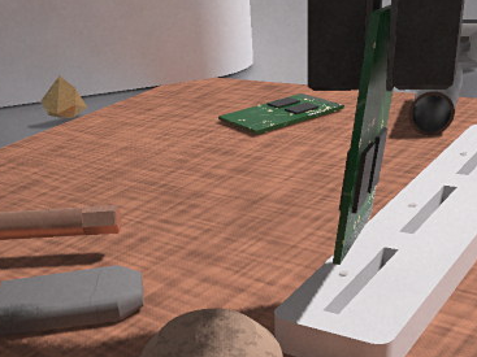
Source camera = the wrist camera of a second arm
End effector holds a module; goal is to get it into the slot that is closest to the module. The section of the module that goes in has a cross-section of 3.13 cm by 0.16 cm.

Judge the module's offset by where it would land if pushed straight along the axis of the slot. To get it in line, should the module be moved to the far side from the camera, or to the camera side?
To the far side from the camera, 4.0 mm.
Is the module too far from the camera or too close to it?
Too close to the camera, by 4.0 mm.
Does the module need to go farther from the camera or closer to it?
Farther from the camera, by 4.0 mm.
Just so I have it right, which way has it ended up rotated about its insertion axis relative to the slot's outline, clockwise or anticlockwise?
Anticlockwise
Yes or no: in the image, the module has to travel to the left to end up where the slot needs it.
No
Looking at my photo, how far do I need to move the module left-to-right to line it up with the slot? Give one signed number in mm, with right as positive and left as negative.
+2.4 mm
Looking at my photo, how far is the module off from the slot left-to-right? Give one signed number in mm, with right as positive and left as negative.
-2.4 mm
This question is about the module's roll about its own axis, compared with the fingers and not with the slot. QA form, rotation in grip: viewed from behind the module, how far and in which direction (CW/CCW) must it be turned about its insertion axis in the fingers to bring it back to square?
3° CCW
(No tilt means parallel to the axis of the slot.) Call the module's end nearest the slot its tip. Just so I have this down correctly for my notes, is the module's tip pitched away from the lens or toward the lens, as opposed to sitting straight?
Toward
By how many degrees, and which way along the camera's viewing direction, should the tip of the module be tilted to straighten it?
4° away from the camera
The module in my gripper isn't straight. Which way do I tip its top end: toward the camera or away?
Toward the camera.
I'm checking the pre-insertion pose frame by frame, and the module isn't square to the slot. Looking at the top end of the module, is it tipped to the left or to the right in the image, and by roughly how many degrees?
To the right, about 7°
